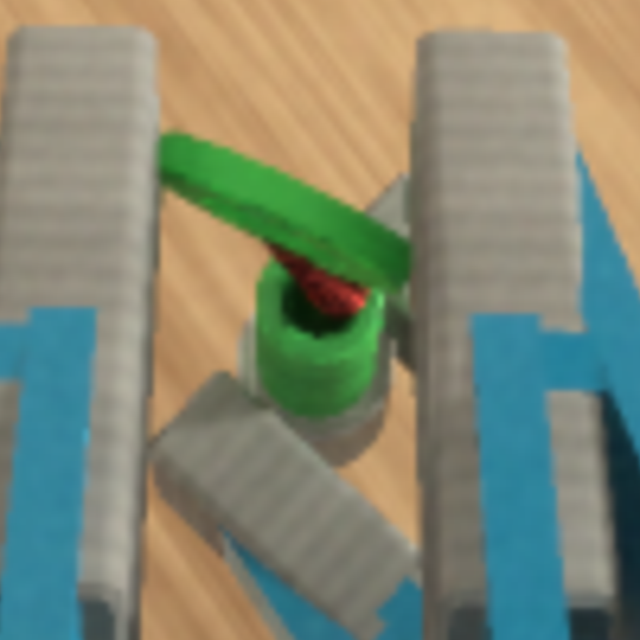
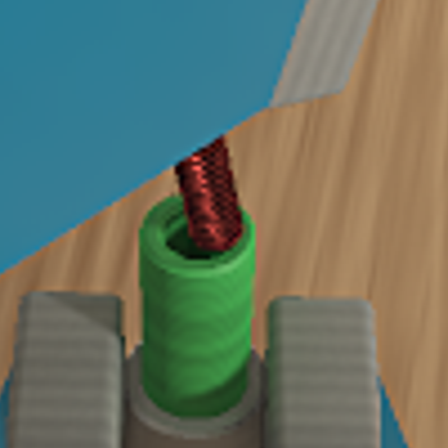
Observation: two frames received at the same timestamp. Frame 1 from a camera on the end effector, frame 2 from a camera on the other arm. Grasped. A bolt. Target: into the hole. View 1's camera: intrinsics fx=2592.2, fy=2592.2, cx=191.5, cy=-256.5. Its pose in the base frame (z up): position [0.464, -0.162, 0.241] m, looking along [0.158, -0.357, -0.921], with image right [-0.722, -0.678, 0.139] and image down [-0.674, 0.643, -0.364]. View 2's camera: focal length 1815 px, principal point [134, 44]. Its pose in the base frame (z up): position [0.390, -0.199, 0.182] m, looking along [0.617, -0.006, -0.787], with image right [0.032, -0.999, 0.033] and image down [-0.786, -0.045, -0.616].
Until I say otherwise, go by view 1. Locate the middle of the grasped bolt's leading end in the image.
[341, 287]
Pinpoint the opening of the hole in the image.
[318, 298]
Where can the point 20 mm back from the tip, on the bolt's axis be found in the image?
[300, 236]
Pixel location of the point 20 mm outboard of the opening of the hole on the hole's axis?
[323, 209]
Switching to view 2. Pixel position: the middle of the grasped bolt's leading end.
[217, 232]
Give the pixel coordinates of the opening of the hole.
[197, 229]
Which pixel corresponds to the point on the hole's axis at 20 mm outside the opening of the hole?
[202, 18]
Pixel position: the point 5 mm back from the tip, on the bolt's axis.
[206, 182]
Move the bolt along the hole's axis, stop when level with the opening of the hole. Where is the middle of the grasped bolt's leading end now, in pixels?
[217, 237]
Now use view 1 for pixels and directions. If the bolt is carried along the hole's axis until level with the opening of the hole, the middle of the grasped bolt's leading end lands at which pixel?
[341, 289]
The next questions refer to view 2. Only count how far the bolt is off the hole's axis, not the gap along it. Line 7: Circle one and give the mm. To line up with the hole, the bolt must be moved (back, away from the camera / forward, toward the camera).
Back, away from the camera, 1 mm
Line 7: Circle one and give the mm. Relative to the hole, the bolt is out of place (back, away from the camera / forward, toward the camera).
Forward, toward the camera, 1 mm
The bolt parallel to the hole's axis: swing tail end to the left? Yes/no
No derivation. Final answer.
No
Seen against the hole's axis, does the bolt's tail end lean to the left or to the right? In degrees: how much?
10 deg left
